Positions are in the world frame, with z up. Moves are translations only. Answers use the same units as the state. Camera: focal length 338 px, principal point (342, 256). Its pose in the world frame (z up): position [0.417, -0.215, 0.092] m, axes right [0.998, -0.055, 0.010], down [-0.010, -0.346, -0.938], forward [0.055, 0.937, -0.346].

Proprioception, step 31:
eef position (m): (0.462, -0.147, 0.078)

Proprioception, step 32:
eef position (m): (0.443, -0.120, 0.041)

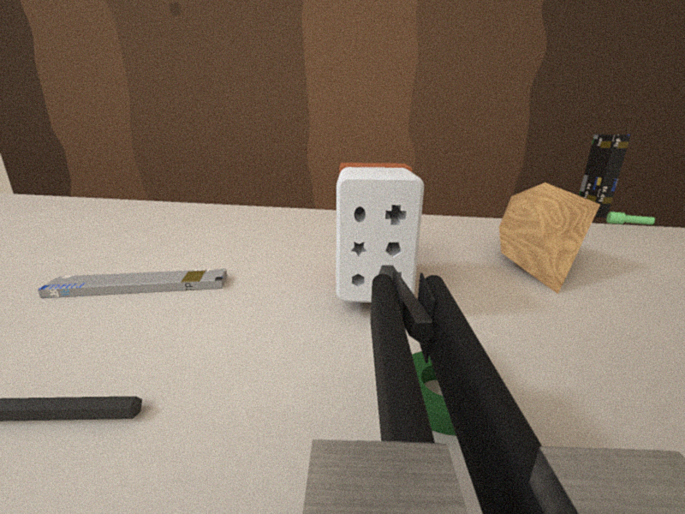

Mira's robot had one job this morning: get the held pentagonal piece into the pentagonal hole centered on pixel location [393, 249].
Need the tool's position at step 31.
(0.462, -0.147, 0.078)
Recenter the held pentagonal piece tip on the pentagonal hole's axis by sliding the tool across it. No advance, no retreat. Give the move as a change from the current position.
(0.006, -0.001, -0.001)
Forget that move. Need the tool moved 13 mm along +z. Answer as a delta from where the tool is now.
(0.000, 0.000, 0.013)
